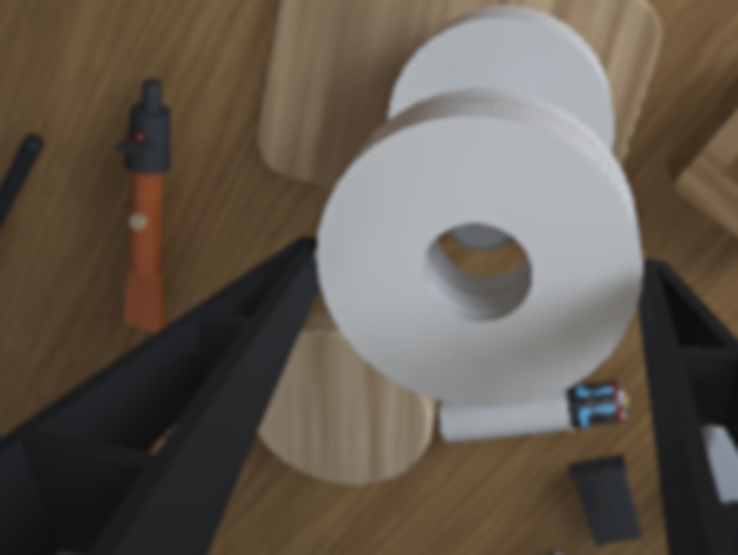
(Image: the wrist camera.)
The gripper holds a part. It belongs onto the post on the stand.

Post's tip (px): (481,219)
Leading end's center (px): (486,231)
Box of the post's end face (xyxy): [450, 190, 512, 247]
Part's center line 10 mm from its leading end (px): (479,261)
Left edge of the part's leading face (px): (342,201)
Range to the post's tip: 12.8 cm
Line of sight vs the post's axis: 24 degrees
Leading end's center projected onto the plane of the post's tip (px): (486,230)
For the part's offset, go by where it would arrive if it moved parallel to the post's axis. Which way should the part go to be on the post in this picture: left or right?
left
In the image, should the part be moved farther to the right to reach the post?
No
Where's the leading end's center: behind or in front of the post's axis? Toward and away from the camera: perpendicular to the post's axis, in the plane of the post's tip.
Behind
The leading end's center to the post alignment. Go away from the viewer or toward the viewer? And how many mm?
Toward, 1.6 mm
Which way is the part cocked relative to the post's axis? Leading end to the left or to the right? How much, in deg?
Right, 1 degree
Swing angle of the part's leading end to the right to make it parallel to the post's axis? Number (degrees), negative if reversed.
-1
